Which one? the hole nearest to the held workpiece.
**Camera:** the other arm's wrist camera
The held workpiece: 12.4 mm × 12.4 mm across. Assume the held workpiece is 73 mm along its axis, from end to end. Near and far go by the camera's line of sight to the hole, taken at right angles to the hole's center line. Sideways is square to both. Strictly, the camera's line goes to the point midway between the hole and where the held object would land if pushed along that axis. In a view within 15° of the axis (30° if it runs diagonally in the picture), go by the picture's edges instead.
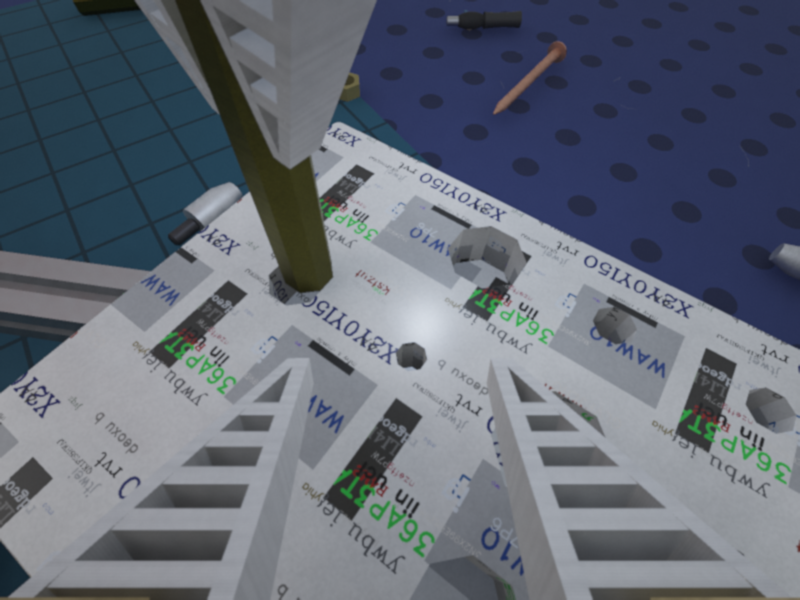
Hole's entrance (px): (296, 280)
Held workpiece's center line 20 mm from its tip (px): (294, 222)
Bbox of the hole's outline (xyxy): [268, 257, 324, 305]
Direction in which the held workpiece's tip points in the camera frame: [-0.03, 0.50, 0.87]
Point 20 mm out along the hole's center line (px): (278, 231)

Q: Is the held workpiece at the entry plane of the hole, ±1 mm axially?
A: Yes
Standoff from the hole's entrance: 0.6 mm

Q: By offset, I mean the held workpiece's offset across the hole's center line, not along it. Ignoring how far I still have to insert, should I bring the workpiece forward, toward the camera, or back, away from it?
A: I should bring it forward.

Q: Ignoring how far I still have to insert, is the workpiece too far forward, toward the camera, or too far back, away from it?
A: It's too far back.

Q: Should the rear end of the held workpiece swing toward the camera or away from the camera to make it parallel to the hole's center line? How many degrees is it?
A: Away, 1°

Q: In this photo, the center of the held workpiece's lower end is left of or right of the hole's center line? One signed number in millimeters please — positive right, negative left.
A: 3.7

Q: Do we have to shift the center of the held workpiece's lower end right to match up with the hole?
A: No

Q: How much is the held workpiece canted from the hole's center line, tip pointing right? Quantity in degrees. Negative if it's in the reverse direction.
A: -1
